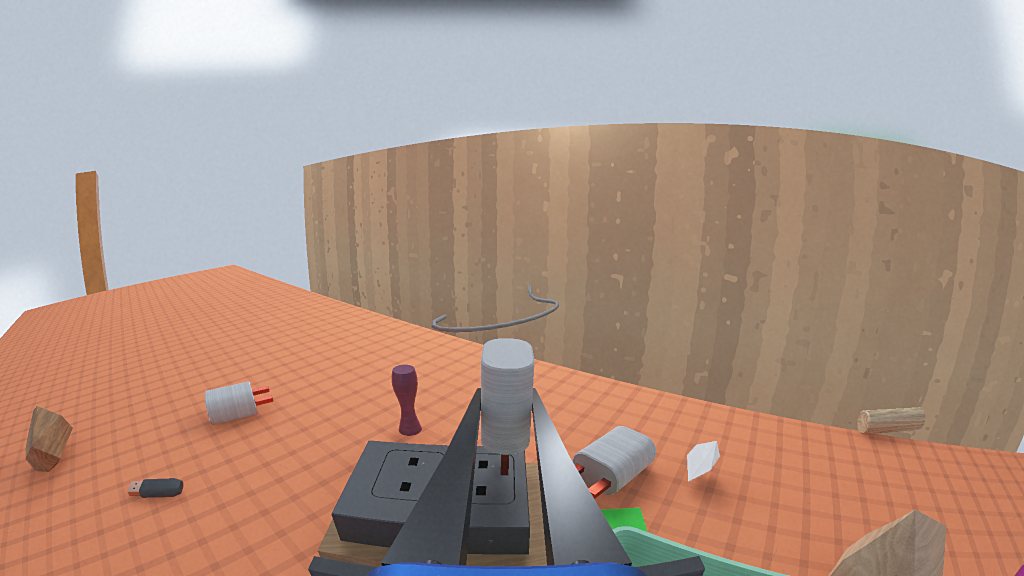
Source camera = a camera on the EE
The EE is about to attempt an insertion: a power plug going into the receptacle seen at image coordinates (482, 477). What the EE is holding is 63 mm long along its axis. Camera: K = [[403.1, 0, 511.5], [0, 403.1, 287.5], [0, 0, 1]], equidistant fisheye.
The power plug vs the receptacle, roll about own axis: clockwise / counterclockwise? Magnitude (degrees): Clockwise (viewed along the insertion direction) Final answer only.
0.0°

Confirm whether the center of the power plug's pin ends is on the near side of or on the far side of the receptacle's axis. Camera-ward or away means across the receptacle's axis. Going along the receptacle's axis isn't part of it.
Far side

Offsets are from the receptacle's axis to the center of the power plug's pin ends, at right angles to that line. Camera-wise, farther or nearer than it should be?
Farther

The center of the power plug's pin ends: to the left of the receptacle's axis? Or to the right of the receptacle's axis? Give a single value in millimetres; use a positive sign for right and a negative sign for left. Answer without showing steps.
12.1

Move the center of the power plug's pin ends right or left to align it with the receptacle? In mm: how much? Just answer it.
12.1 mm left

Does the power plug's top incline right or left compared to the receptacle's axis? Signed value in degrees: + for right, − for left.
1.4

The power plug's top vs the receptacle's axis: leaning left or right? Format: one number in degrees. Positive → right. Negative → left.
1.4

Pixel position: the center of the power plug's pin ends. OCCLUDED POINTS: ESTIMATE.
(504, 459)

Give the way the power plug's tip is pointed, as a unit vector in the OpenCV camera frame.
[-0.03, 0.97, 0.23]

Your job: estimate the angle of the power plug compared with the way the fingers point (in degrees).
89.9

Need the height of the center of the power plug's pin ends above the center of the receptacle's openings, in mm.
6.2

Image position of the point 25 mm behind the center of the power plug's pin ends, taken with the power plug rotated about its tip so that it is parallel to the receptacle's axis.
(504, 421)

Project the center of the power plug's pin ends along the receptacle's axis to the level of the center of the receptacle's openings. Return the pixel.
(504, 468)

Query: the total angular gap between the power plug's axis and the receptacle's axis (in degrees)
1.4
